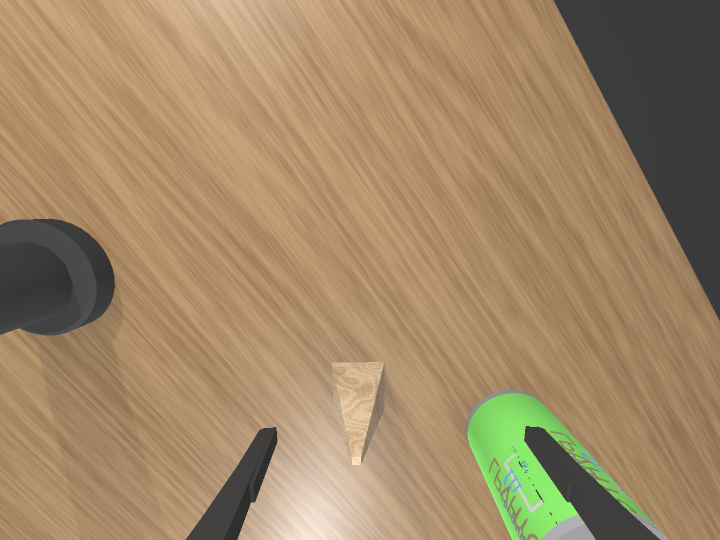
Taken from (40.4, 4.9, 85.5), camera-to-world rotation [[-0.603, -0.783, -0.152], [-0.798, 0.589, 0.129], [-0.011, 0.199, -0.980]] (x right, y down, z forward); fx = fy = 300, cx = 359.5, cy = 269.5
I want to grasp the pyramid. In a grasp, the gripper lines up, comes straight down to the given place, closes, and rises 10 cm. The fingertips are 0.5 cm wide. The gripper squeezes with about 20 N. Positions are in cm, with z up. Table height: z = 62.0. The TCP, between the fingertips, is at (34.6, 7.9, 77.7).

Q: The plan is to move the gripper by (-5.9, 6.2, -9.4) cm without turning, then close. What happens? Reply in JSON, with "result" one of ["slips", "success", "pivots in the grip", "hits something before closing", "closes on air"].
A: {"result": "success"}

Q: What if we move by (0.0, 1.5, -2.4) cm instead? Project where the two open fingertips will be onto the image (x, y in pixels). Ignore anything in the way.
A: (266, 407) and (457, 406)

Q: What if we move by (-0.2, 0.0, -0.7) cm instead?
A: (287, 422) and (516, 421)

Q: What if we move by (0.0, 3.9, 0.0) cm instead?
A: (183, 497) and (416, 497)
